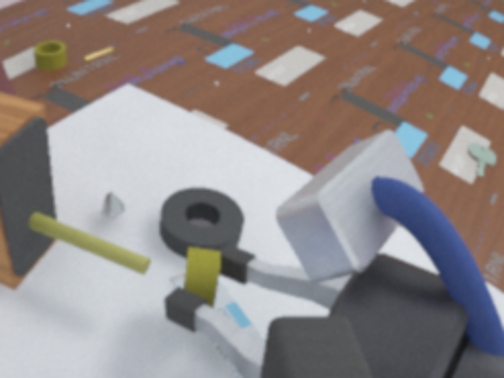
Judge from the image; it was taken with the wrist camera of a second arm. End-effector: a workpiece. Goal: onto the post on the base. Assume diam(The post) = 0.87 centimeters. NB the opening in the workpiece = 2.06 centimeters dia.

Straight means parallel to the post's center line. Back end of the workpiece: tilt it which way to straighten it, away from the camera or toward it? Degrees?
Toward the camera, 13°
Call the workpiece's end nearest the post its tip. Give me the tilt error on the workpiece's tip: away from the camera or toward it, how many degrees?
Toward the camera, 13°
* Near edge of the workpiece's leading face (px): [185, 275]
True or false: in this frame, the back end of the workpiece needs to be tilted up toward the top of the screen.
False
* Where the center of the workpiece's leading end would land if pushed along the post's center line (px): [151, 262]
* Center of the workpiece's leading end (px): [184, 276]
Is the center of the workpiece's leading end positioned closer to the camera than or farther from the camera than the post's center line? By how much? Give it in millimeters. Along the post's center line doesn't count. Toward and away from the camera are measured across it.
Unclear from this view: probably between 2.0 mm closer and 13.0 mm farther. A closer look or another angle would help.
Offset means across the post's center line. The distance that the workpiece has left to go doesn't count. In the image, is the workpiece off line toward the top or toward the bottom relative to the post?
Toward the top
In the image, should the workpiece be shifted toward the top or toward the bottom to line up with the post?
Toward the bottom
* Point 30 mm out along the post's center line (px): [204, 291]
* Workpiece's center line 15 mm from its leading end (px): [216, 281]
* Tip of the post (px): [146, 266]
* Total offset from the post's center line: 5.1 mm
